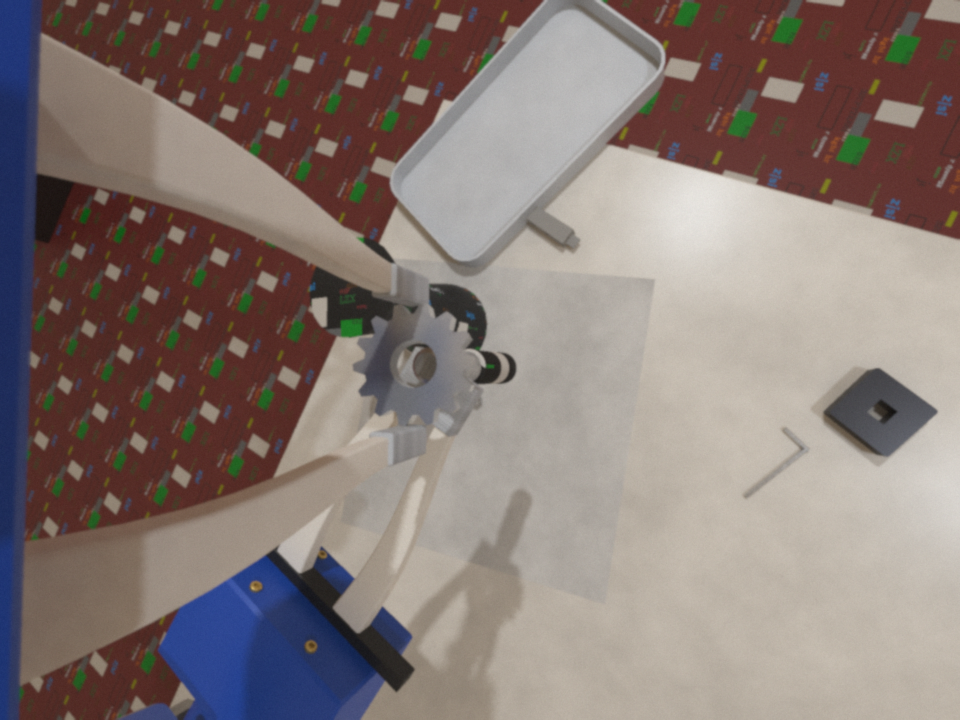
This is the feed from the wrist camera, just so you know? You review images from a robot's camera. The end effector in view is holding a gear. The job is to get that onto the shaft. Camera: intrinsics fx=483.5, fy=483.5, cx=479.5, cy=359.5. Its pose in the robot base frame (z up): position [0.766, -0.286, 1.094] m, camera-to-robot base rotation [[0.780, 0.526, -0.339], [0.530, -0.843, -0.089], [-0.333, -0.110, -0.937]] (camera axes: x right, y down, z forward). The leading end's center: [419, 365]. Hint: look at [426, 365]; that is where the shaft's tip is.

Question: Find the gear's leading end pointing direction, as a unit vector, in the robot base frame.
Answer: [-0.23, -0.10, -0.97]

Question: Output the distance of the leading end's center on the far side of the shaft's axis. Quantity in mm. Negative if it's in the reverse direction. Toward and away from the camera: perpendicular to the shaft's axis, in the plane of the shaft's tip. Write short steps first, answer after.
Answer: Leading end at [419, 365], shaft at [426, 365]
Gap along the axis ≈ 9.9 mm
Pushed straight on, it lands at [433, 366]
Its miss has a component of 7.1 px towards the camera
Scale that way ≈ 2.46 px/mm
Offset = 7.1 / 2.46 = 2.9 mm
Answer: -2.9

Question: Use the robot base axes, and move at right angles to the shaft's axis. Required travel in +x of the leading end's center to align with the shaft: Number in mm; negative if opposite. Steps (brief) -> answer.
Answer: Move down in the image ≈ 0.0 mm, along [0.51, -0.86, -0.08]
Move away from the camera ≈ 2.9 mm, along [-0.86, -0.50, -0.05]
x: 0.0 × 0.51 + 2.9 × -0.86 = -2.5 mm
Answer: -2.5

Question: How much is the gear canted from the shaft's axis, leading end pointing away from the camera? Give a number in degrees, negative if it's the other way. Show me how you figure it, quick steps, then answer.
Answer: If it were straight, the gear would be seen about 30° from end-on
It's seen about 13° from end-on
Its back end leans 30 - 13 = 17° towards the camera, so its leading end points away from the camera
Answer: +17

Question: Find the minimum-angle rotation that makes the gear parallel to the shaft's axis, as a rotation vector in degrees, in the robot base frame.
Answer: [11, -13, -1]

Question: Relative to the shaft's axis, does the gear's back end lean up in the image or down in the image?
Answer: up

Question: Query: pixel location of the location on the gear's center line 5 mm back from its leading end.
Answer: [416, 364]

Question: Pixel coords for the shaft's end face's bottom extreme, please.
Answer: [425, 379]

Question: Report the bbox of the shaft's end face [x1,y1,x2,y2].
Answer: [414, 352, 438, 379]

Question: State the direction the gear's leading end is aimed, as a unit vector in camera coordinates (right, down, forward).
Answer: [0.09, 0.07, 0.99]

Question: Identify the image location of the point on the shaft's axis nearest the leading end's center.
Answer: [412, 365]

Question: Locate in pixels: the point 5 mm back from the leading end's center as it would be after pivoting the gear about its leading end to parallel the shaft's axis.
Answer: [411, 365]
